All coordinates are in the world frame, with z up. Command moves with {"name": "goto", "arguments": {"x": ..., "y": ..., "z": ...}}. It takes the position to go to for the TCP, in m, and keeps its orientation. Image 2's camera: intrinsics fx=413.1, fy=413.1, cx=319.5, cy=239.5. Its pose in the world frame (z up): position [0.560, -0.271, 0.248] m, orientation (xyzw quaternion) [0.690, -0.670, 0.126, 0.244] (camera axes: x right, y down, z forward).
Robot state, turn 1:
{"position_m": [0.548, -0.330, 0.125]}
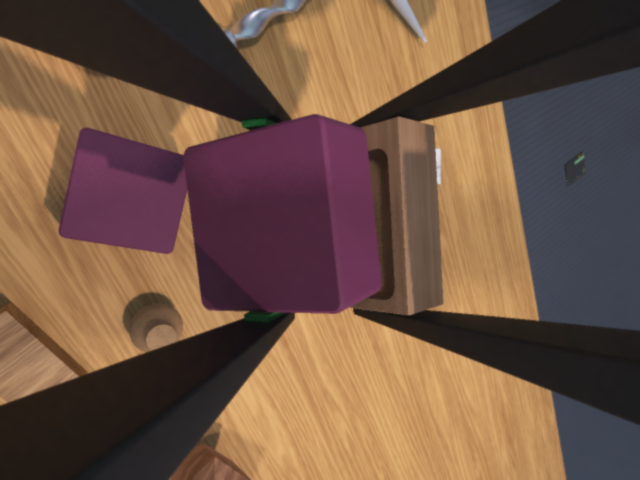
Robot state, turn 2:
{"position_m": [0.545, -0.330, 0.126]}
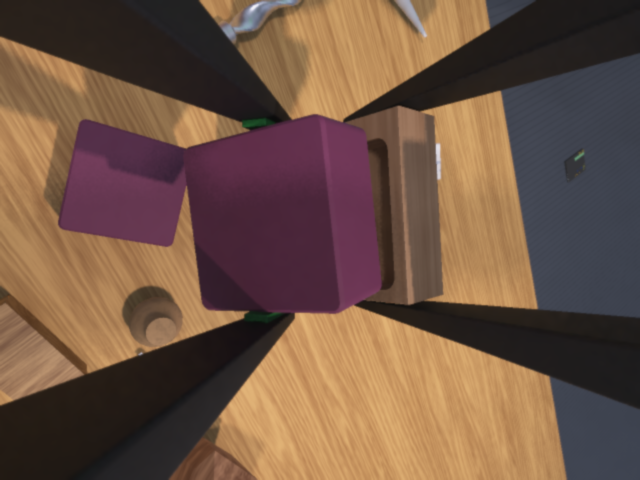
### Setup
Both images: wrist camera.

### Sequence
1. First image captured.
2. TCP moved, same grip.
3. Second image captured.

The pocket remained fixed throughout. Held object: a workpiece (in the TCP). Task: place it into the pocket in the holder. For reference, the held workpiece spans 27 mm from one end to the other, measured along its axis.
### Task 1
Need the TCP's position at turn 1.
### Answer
[0.548, -0.330, 0.125]
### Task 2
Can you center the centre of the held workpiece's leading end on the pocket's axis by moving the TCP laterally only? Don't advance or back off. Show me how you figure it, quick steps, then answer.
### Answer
Now at [0.545, -0.330, 0.126]
Move by [-0.002, 0.003, -0.011]
x: 0.545 - 0.002 = 0.543
y: -0.330 + 0.003 = -0.327
z: 0.126 - 0.011 = 0.115
Answer: {"name": "goto", "arguments": {"x": 0.543, "y": -0.327, "z": 0.115}}
